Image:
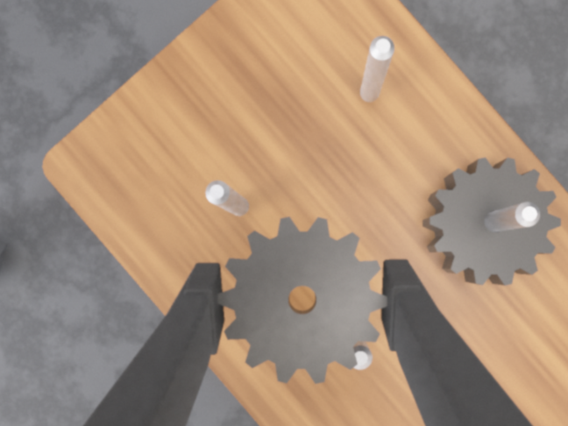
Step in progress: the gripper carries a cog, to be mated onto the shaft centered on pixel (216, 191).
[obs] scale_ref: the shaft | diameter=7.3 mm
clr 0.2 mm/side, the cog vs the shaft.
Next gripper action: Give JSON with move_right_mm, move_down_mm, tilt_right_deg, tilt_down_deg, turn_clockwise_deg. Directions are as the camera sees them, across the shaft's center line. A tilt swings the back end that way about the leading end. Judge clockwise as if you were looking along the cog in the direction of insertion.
{"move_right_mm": -25.7, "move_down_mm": -31.5, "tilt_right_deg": -2, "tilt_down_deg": 1, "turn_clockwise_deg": 0}
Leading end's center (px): (302, 297)
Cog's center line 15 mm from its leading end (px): (302, 300)
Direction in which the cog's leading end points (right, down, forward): [0.00, 0.01, 1.00]

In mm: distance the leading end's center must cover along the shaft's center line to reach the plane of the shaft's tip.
Unclear from nearly end-on: probably 0 to 16 mm. A look from the side would settle it.
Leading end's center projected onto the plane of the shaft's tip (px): (302, 297)
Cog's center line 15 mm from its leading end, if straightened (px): (300, 301)
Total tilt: 2.4°
